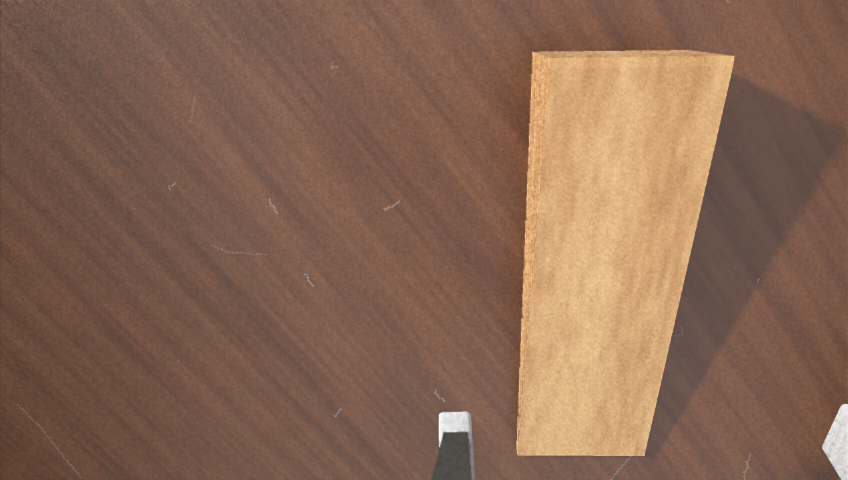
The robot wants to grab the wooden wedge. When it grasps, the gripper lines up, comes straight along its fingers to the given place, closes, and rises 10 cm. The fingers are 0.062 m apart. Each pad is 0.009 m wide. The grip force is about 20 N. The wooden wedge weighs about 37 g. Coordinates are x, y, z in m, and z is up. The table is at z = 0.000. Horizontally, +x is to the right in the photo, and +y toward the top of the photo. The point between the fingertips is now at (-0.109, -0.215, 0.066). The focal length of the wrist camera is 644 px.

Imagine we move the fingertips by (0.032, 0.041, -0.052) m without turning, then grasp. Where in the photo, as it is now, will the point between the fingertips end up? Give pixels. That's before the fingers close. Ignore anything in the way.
(737, 141)

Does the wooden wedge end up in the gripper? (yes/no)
no
